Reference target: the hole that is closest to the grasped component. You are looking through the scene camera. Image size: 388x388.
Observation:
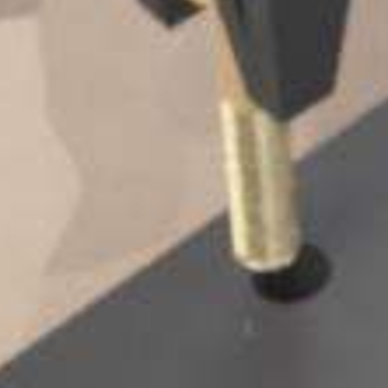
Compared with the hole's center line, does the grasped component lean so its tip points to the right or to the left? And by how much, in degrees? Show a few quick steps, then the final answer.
Tip at (266, 249)
10 mm back along its center line: (258, 146)
If it were straight, that would be at (247, 158)
The difference has a component of 12.6 px to the right
At about 13.76 px/mm, that's 12.6 / 13.76 = 0.9 mm
Its back end leans asin(0.9 / 10) = 5° that way, so its tip points to the left
So: Left, 5°
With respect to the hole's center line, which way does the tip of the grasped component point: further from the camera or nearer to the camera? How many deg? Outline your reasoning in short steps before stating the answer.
If it were straight, the grasped component would be seen about 43° from end-on
It's seen about 50° from end-on
Its back end leans 50 - 43 = 7° further from the camera, so its tip points nearer to the camera
So: Nearer, 7°
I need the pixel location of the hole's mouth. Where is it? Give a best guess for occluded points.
(291, 272)
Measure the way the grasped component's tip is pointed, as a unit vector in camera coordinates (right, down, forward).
[0.00, 0.79, 0.62]
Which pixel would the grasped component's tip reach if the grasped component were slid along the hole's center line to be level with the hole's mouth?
(272, 278)
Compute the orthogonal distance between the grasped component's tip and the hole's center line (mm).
1.5 mm
